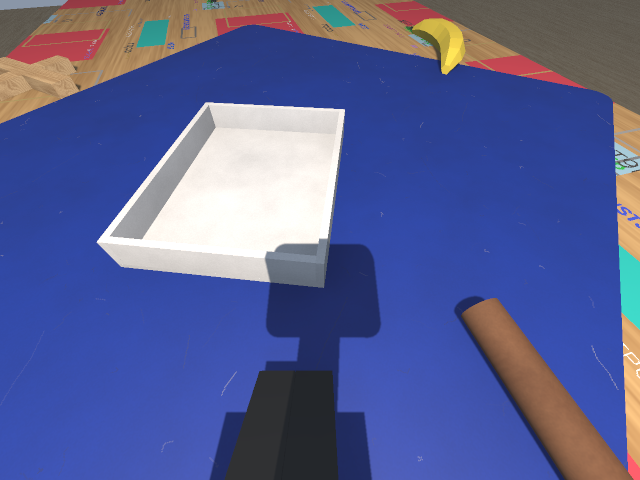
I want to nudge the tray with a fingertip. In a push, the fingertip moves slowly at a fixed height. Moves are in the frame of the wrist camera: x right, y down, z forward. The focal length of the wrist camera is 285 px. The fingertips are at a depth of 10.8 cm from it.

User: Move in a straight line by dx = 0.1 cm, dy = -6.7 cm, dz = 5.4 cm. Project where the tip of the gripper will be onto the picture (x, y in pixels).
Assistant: (305, 221)

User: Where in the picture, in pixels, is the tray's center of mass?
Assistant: (253, 180)

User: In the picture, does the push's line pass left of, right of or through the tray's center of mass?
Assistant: Right of it

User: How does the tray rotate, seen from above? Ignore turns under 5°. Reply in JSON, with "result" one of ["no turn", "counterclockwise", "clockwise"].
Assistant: {"result": "counterclockwise"}
